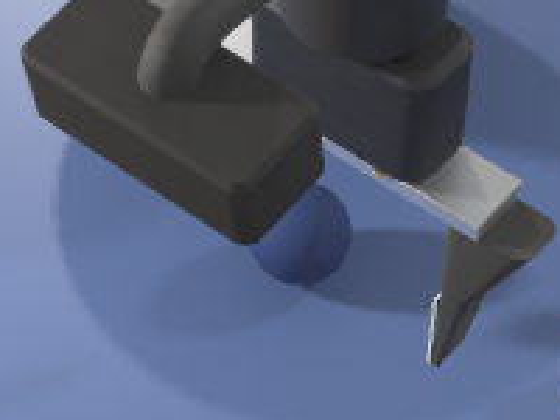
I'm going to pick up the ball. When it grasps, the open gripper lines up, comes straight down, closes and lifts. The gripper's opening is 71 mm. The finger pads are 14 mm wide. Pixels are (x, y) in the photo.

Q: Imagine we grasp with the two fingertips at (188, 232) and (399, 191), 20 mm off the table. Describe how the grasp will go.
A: It's held firmly, and lifts cleanly.
